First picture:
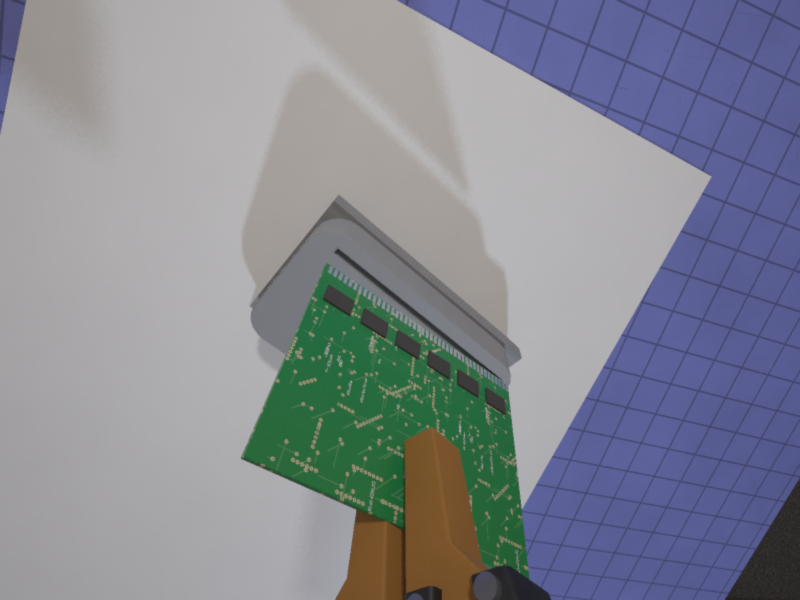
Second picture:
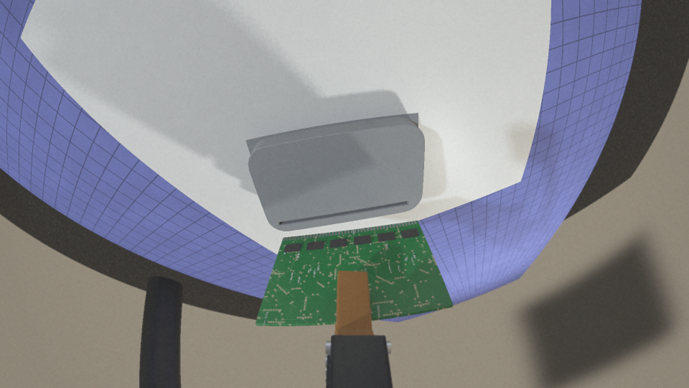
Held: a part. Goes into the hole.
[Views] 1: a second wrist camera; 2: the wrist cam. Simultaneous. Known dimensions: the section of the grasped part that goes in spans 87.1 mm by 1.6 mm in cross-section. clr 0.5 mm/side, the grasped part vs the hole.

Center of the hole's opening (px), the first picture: (422, 320)
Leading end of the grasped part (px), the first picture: (425, 330)
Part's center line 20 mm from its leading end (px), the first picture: (421, 372)
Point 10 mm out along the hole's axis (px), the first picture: (421, 335)
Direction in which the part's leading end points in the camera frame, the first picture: [0.11, -0.64, 0.76]
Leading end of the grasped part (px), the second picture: (349, 230)
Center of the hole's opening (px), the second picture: (343, 213)
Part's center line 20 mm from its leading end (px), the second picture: (350, 250)
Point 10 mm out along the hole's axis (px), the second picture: (345, 223)
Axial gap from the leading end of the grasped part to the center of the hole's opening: 1.3 cm
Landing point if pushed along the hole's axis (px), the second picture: (347, 218)
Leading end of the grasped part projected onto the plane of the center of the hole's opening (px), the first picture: (426, 312)
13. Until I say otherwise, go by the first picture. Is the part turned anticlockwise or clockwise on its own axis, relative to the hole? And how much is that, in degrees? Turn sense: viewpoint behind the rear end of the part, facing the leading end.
1° anticlockwise
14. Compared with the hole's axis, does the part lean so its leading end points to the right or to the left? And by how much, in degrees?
1° right
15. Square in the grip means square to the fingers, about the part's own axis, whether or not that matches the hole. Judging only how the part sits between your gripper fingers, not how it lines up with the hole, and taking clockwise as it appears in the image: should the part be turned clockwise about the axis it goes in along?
Yes
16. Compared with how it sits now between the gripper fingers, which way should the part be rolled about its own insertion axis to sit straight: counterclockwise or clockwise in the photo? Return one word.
clockwise
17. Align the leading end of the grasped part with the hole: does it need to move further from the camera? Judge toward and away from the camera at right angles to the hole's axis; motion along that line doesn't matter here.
Yes
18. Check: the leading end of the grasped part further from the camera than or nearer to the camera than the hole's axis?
Nearer
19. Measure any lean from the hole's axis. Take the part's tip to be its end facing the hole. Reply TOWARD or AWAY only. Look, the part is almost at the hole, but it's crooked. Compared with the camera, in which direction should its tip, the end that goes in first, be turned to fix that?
AWAY
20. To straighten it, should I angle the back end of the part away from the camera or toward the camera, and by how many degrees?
Toward the camera, 10 degrees
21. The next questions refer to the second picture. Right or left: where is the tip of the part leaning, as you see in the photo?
right
